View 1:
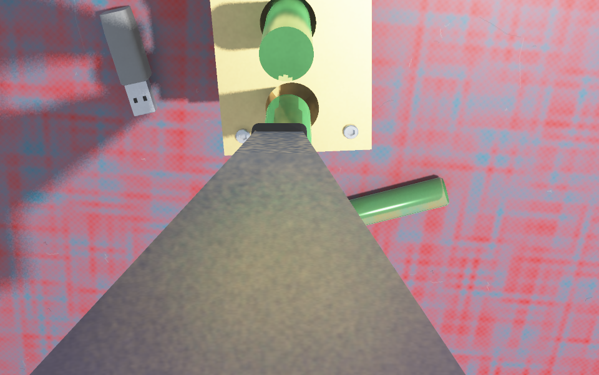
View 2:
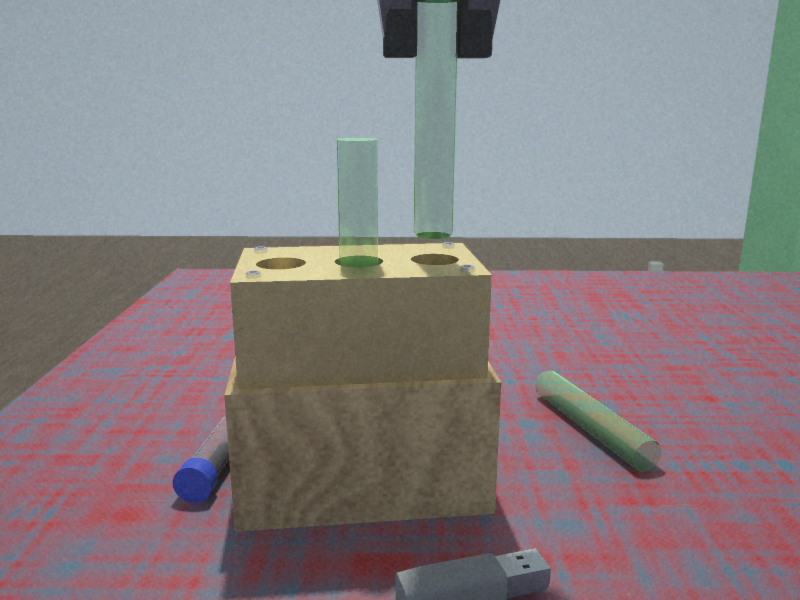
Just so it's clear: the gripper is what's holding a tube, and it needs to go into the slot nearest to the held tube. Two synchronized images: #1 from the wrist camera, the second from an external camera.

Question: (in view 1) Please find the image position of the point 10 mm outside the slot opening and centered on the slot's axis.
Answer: (292, 120)
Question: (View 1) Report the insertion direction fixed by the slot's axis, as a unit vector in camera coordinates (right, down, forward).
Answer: [0.00, -0.41, 0.91]
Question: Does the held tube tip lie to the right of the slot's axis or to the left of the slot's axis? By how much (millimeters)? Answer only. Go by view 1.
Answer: Left, 1.0 mm
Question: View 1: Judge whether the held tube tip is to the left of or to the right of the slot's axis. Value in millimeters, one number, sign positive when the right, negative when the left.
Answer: -1.0
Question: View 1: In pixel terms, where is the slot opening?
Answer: (292, 108)
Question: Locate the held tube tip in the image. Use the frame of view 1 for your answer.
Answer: (288, 114)
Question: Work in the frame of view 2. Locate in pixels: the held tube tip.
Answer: (433, 235)
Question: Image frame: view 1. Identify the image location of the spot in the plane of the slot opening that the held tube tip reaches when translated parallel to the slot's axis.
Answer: (288, 106)
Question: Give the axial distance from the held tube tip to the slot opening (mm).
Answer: 7.3 mm
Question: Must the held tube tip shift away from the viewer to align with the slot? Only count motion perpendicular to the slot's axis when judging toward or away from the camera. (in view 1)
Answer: Yes
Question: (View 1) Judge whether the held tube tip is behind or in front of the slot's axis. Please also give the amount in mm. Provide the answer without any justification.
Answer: In front, 0.7 mm
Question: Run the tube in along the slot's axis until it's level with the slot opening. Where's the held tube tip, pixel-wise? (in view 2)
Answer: (432, 260)
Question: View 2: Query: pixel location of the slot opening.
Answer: (434, 259)
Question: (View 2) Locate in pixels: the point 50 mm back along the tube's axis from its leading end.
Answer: (436, 50)
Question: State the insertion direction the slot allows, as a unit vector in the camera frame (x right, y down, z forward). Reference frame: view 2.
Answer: [0.00, 0.96, 0.29]
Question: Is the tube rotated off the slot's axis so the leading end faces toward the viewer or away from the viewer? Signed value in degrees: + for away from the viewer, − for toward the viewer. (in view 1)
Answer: 0
